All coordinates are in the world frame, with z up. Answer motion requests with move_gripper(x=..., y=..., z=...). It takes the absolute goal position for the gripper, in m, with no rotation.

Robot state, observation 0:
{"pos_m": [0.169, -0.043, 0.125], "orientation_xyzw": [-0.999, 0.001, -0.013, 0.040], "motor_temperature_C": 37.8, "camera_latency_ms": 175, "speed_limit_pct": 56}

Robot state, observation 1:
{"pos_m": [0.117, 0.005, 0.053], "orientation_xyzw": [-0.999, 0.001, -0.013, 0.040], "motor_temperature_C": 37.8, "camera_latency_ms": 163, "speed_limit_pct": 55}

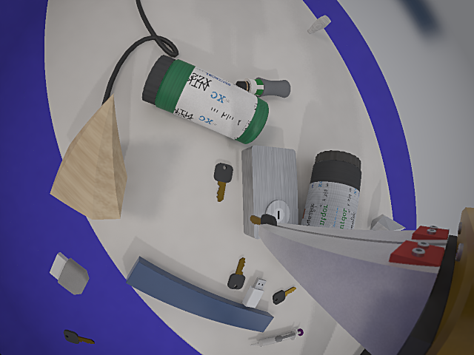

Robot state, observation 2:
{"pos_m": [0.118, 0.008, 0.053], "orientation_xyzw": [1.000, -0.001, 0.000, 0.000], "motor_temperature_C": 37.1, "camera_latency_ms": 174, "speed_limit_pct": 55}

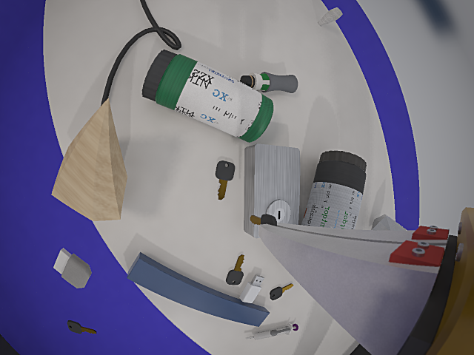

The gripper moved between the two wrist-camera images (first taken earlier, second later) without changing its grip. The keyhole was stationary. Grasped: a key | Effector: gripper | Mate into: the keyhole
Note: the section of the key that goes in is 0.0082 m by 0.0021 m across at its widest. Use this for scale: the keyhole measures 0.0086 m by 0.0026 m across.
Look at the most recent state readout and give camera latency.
174 ms
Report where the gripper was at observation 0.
[0.169, -0.043, 0.125]
